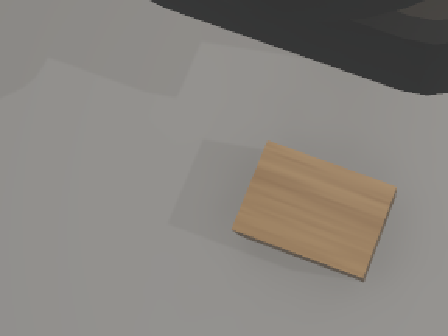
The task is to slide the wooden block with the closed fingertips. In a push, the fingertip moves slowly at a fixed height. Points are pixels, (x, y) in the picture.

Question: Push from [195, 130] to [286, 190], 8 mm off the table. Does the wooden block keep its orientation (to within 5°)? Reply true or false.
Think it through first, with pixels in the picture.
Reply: In the picture, it goes mostly right.
The center of mass is at [316, 211].
The push's line passes through the center of mass.
Pushing right, through the center of mass, slides it with almost no turn.
Answer: true
